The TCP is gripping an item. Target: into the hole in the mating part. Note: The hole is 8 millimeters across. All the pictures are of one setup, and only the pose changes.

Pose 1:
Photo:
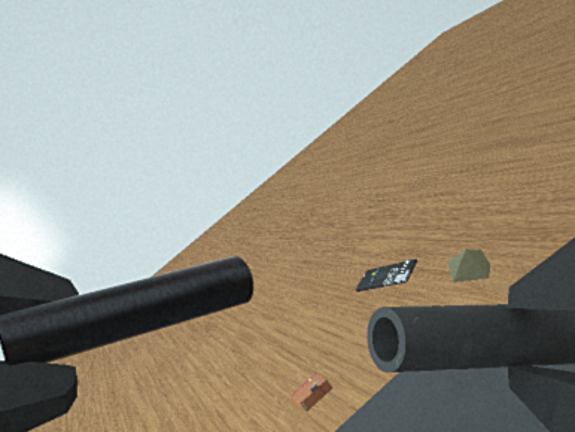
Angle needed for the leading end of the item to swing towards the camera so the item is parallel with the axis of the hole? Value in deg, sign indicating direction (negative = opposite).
14
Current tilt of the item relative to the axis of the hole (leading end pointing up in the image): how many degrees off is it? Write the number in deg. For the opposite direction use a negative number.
14
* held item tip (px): [241, 279]
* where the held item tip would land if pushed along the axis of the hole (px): [437, 276]

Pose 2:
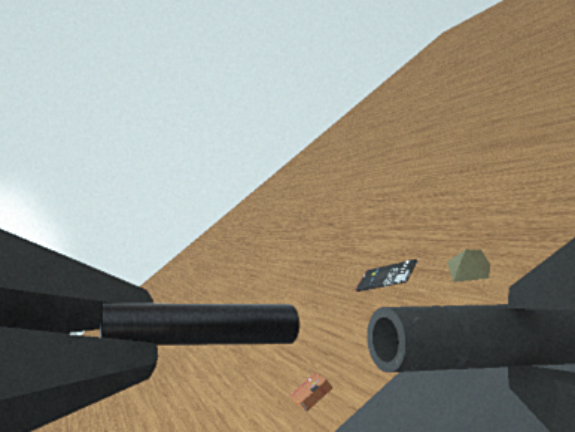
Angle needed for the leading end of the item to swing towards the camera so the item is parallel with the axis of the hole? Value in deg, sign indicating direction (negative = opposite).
3
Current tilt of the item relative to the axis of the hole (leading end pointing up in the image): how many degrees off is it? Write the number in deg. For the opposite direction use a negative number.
-1
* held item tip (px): [291, 324]
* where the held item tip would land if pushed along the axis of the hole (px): [389, 321]

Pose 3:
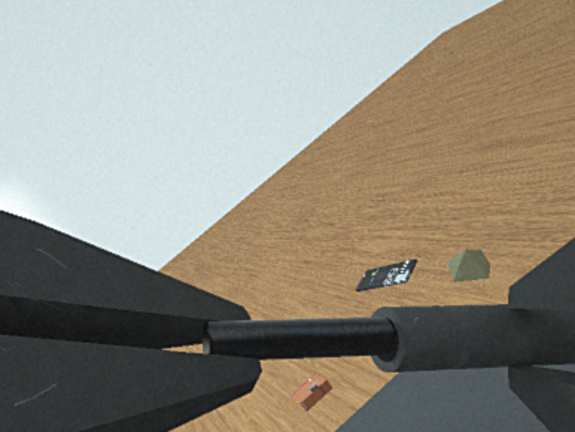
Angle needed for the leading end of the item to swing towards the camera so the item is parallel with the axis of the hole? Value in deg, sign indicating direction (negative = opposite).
0
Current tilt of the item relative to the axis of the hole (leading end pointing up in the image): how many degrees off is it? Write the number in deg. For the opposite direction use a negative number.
0
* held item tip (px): [384, 335]
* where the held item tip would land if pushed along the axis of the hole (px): [389, 335]

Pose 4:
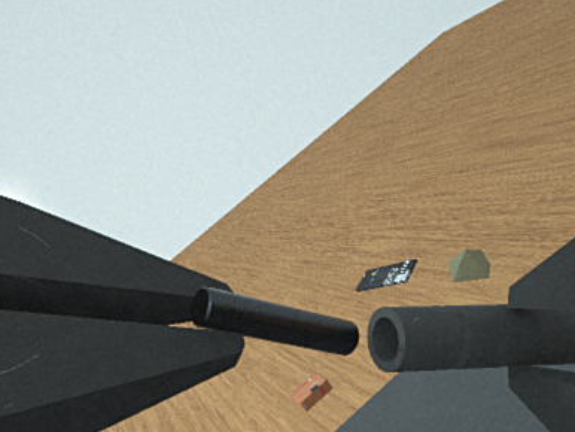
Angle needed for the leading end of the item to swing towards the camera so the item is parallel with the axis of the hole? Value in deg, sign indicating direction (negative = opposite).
17
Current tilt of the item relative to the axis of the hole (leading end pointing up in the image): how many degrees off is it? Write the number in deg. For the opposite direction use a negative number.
-11
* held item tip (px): [346, 338]
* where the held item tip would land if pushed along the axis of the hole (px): [366, 337]

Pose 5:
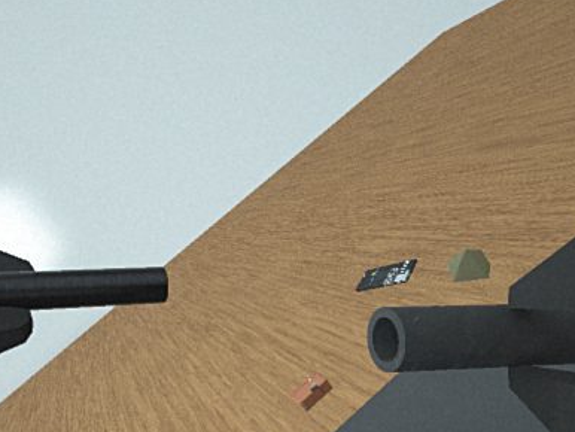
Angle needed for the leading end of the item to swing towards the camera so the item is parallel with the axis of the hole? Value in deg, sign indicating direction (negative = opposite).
6
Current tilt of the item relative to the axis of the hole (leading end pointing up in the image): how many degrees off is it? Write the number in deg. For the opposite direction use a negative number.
2
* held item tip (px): [165, 284]
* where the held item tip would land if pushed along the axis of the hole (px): [359, 282]

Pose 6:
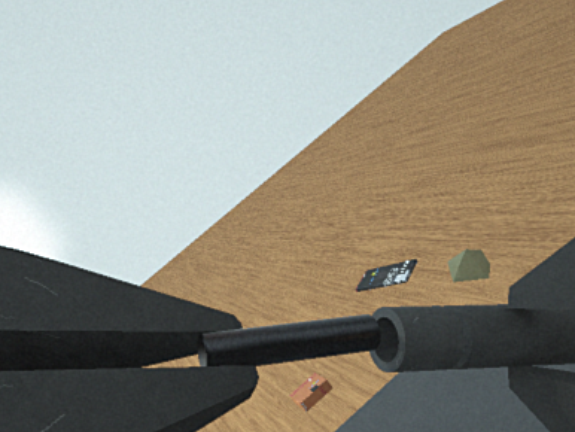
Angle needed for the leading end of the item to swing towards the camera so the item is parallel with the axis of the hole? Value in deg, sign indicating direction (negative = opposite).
3
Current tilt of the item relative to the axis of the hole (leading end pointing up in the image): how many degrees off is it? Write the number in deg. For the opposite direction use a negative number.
5
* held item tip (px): [370, 332]
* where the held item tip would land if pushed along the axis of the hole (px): [378, 332]

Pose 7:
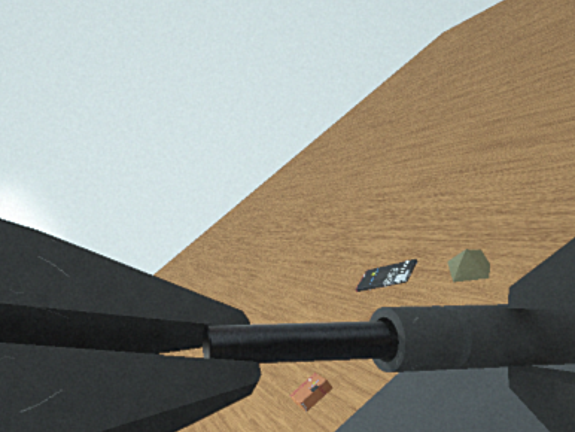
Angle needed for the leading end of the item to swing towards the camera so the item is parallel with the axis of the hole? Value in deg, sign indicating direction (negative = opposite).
0
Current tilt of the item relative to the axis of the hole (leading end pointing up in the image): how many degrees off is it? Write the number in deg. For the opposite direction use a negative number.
0
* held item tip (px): [381, 339]
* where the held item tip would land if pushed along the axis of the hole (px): [384, 339]

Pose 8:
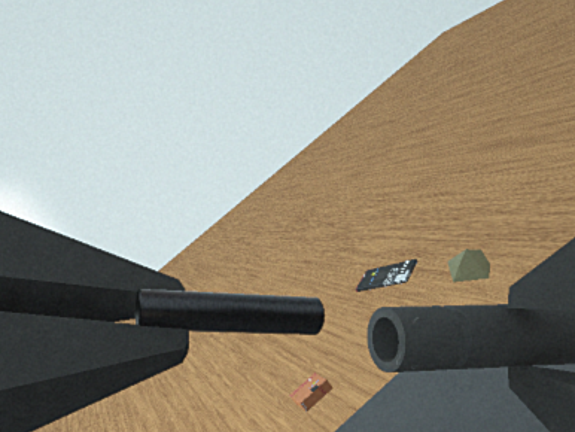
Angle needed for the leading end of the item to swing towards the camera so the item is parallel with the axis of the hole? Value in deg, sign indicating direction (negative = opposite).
4
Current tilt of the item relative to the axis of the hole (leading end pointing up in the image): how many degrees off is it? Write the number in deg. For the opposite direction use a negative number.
-3
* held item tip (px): [316, 316]
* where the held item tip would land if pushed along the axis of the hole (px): [379, 314]
